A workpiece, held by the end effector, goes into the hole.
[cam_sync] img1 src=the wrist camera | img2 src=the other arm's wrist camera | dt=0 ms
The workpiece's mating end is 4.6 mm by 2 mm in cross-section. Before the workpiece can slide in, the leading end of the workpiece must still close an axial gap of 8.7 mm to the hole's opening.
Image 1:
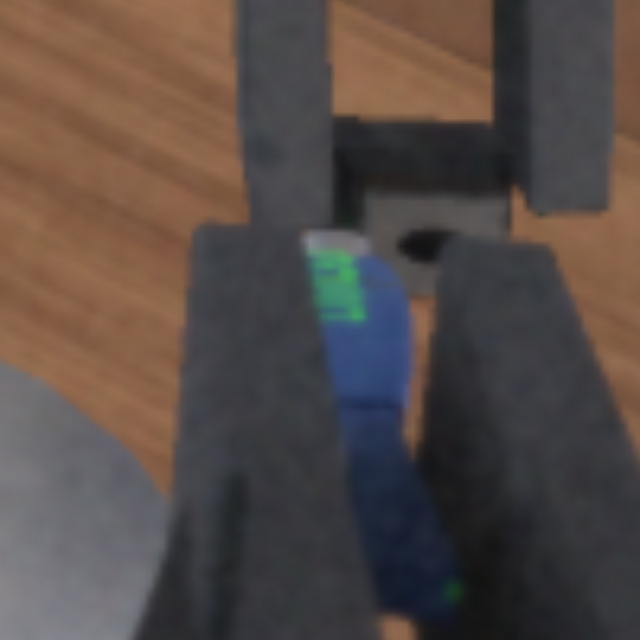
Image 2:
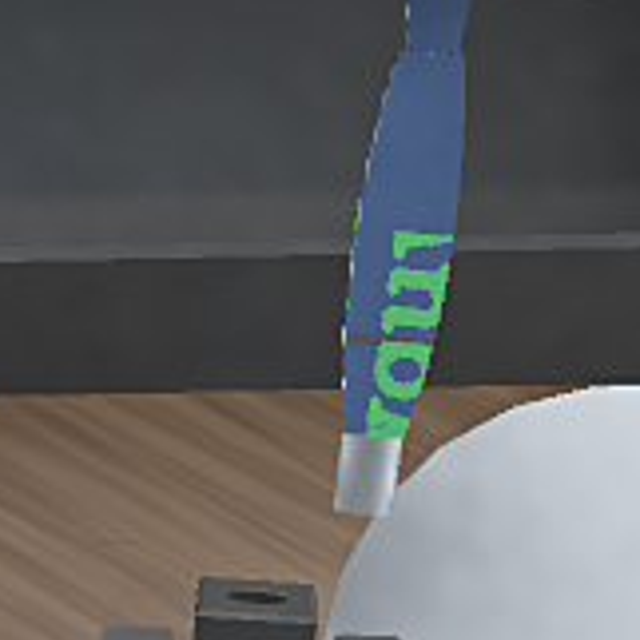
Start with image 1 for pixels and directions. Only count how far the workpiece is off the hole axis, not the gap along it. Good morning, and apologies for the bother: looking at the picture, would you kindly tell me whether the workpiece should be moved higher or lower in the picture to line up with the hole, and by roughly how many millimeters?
Lower, by 1.9 mm
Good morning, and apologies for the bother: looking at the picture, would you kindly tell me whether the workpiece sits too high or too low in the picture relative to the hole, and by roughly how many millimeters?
Too high, by 1.9 mm
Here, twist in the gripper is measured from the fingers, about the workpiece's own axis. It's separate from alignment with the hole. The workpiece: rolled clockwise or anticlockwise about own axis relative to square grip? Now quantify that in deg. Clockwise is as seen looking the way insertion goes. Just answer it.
0 degrees
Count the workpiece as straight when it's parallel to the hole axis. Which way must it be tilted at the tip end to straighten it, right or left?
left
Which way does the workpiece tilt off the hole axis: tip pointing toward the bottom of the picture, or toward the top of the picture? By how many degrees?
5 degrees up
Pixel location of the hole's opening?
(434, 246)
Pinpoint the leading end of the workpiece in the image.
(336, 244)
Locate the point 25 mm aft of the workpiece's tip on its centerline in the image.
(352, 369)
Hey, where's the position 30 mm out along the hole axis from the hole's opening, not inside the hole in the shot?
(494, 349)
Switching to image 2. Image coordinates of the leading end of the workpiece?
(361, 511)
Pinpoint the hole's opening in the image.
(257, 596)
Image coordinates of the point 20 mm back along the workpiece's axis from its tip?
(401, 249)
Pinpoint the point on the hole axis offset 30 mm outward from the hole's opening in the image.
(289, 224)
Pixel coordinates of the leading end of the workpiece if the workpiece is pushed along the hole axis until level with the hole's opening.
(349, 611)
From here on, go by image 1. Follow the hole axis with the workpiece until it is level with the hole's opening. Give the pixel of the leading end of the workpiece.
(326, 219)
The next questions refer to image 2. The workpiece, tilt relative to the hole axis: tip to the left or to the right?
Left
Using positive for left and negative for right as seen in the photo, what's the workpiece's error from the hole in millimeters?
-7.6 mm
